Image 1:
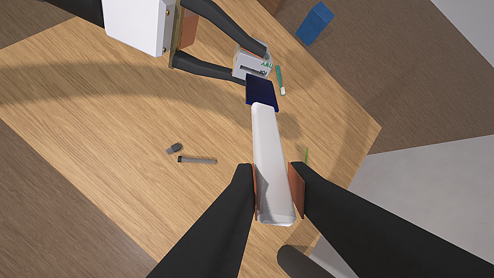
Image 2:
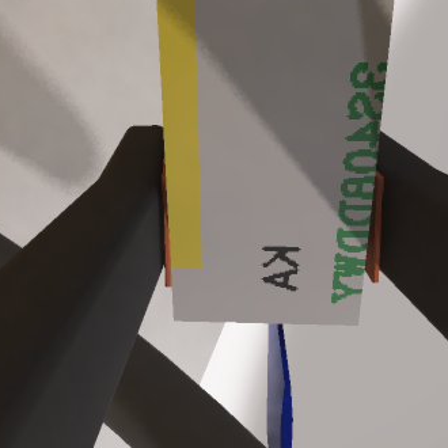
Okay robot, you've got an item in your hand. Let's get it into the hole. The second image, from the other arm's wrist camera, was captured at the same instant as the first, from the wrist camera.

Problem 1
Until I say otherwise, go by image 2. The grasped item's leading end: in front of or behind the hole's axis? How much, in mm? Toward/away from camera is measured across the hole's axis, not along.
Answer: 3.3 mm behind

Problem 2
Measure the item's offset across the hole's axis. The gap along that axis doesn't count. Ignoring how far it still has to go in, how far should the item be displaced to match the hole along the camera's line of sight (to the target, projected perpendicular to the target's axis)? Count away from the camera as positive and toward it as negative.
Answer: -3.3 mm
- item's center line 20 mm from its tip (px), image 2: (278,396)
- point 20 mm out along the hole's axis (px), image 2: (252,321)
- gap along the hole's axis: 23.4 mm
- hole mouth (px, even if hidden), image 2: (253,238)
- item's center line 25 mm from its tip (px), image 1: (260,90)
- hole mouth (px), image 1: (253,71)

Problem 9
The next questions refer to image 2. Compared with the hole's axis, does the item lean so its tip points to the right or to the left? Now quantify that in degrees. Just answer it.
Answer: 1 degree left
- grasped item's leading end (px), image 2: (280,324)

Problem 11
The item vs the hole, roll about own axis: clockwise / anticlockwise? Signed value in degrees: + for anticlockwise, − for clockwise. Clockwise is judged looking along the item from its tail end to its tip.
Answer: 1
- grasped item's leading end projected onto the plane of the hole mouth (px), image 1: (257,66)
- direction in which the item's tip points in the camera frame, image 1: [-0.01, -0.71, 0.71]

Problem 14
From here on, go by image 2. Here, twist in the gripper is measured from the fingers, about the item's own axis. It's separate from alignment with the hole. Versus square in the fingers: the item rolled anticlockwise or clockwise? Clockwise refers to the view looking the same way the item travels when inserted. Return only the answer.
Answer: clockwise
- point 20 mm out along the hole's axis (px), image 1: (254,80)
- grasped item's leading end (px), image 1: (258,77)
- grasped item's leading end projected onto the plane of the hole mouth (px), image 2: (283,229)

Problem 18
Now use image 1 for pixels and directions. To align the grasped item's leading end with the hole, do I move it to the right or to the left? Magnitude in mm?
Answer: 5.1 mm left

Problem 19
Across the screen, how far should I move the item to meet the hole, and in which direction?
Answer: 5.1 mm to the left
